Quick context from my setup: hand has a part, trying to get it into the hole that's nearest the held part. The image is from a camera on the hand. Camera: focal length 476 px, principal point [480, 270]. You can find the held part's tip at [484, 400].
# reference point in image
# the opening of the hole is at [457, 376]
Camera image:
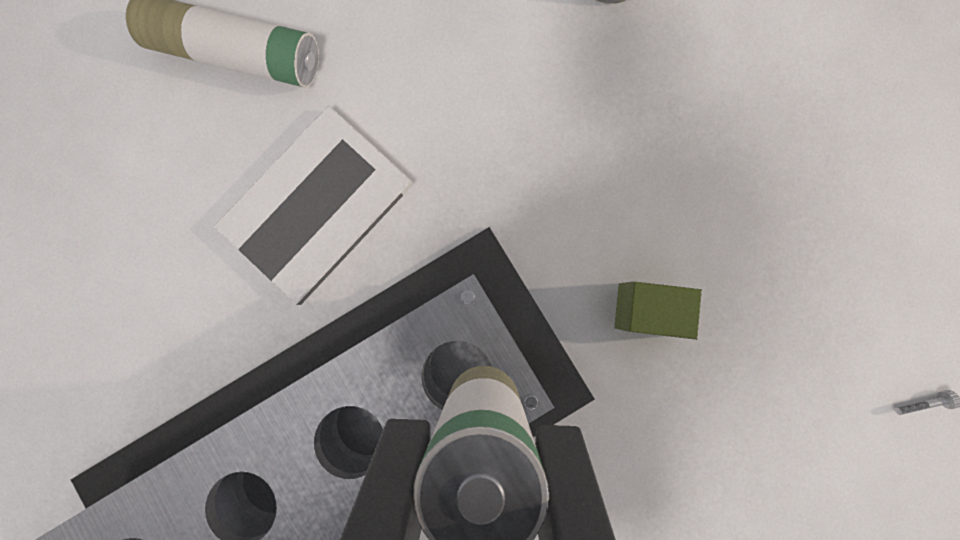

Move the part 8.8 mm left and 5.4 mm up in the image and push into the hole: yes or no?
Yes. It's already straight, so go ahead.
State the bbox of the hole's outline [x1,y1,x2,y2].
[421, 341, 492, 412]
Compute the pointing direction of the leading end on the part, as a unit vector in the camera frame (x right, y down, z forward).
[0.02, 0.06, 1.00]
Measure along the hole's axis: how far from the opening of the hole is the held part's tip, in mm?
Can't tell exactly when looking along the axis: about 1 to 17 mm. A side view would settle it.
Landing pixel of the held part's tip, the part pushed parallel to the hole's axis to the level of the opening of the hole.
[484, 393]
